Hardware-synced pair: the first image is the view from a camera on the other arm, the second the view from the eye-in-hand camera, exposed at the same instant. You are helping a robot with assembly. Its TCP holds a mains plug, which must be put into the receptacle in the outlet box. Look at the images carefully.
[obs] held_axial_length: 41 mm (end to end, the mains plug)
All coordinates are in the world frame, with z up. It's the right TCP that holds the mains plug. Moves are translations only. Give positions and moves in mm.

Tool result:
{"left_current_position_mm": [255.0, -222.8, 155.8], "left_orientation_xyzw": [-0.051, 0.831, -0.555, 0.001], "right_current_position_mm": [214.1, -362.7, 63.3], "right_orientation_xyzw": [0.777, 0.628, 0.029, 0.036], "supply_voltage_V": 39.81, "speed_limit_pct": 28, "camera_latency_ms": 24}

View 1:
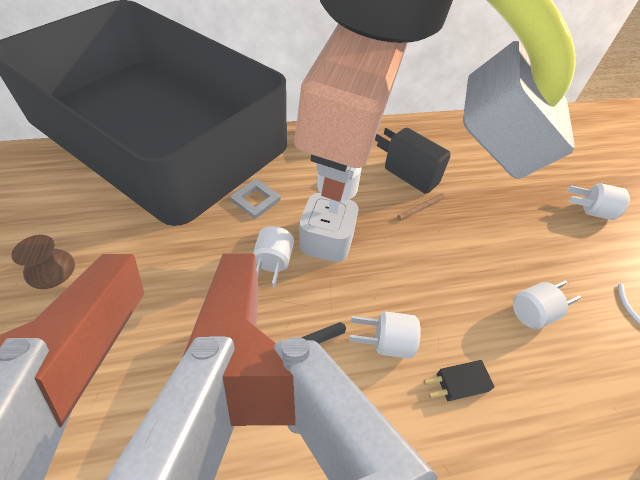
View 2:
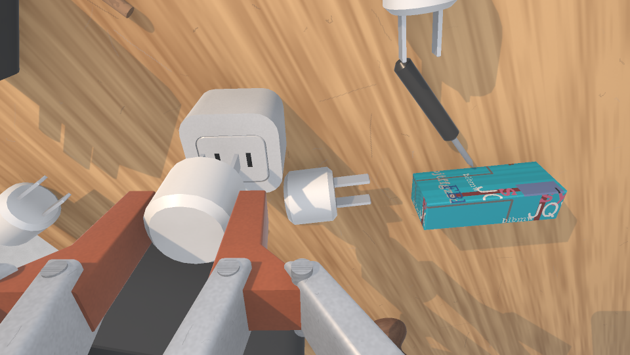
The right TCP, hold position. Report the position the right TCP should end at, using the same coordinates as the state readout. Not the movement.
[214.1, -362.7, 63.3]

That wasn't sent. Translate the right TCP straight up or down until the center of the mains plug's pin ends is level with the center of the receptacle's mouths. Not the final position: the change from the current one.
[0.0, 0.0, -7.3]
